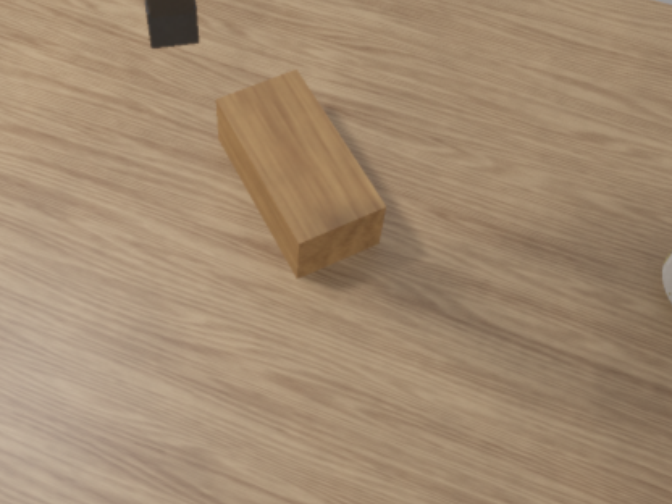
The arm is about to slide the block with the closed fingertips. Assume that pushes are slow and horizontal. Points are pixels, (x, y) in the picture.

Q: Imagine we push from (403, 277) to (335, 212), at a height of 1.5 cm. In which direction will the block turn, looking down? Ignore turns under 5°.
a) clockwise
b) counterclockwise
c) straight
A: c
